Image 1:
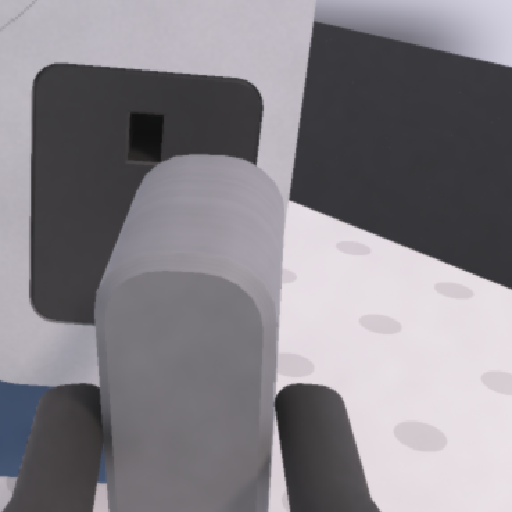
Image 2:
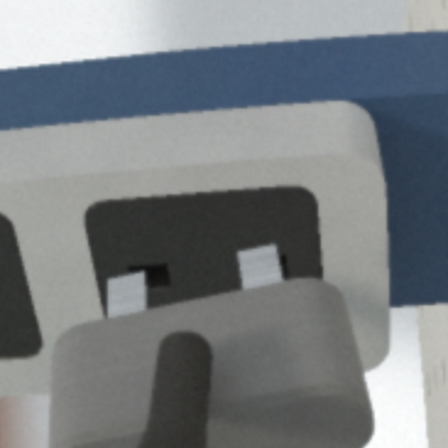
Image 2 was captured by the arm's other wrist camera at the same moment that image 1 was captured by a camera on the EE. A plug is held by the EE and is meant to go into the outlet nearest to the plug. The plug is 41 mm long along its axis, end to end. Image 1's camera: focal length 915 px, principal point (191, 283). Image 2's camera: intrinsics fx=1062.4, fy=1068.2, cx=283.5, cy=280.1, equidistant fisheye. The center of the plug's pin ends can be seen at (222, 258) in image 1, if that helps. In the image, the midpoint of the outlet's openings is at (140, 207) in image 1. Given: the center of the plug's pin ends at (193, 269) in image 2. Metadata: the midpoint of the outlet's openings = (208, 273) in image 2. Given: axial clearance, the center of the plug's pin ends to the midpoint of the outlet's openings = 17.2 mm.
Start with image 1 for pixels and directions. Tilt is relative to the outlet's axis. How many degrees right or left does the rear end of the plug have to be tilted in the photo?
6.6° right.
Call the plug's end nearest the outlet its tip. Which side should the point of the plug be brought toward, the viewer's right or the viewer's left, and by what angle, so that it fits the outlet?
The viewer's left, 6.6°
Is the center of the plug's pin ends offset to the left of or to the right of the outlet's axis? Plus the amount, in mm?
Right, 12.0 mm
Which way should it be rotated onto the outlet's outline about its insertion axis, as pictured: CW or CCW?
CW
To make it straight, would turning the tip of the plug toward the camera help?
No
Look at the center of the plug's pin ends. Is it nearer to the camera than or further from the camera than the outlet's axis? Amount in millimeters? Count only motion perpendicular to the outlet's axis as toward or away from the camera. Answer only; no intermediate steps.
Further, 0.6 mm
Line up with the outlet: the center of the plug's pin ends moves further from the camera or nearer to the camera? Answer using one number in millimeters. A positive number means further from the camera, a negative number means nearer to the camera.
-0.6
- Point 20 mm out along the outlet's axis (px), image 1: (133, 259)
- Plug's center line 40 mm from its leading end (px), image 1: (185, 453)
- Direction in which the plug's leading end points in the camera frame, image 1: [0.12, -0.51, 0.85]
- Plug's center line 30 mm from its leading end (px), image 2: (206, 399)
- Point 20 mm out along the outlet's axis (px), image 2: (201, 338)
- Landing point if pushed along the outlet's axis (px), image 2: (199, 216)
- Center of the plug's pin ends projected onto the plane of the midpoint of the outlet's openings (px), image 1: (218, 213)
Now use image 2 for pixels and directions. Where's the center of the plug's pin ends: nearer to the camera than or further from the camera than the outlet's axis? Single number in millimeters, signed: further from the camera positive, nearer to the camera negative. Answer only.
-11.8
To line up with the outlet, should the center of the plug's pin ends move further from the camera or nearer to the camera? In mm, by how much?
Further, 11.8 mm
